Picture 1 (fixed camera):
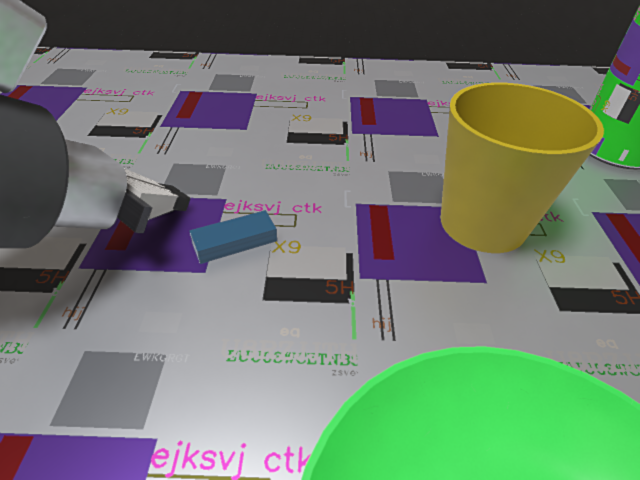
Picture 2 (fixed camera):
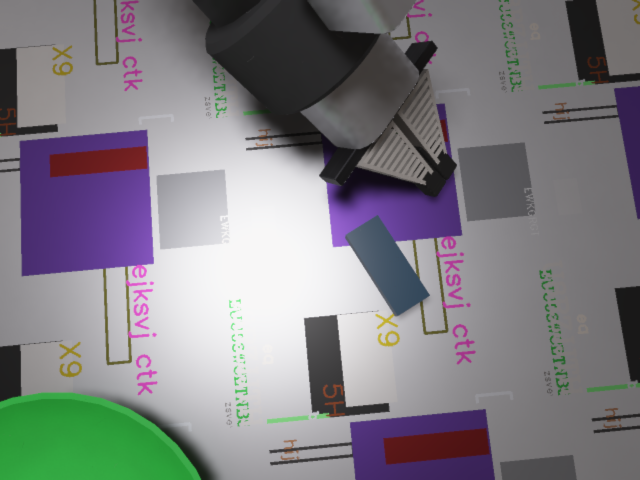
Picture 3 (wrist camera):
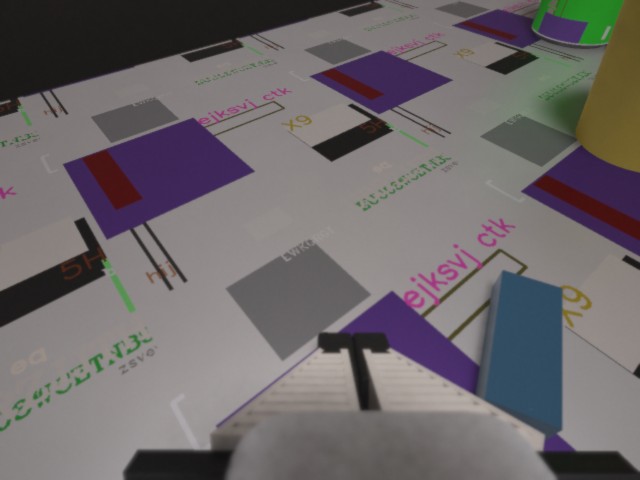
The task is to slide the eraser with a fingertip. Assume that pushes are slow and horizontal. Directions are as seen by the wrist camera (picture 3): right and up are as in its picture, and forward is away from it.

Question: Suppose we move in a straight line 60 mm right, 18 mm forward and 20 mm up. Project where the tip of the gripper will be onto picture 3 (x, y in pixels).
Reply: (506, 280)

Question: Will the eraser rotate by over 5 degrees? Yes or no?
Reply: Yes

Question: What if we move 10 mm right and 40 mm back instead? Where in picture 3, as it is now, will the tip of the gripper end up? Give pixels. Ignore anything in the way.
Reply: (413, 399)

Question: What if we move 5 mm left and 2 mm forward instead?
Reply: (337, 345)

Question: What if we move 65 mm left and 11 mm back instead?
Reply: (136, 357)

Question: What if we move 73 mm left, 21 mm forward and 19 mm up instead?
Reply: (157, 280)
